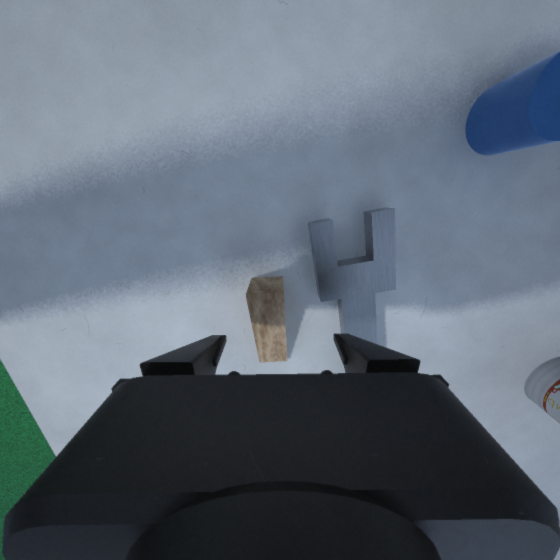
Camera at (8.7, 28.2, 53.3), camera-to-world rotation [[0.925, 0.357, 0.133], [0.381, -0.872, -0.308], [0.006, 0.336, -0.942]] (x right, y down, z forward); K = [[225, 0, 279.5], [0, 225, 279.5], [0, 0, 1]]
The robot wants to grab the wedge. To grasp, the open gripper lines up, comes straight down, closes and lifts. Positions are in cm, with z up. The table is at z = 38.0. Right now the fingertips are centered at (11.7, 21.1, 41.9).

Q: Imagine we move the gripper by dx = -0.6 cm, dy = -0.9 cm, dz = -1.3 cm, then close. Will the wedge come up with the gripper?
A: No.

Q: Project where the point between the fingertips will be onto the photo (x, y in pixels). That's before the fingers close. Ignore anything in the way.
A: (265, 333)
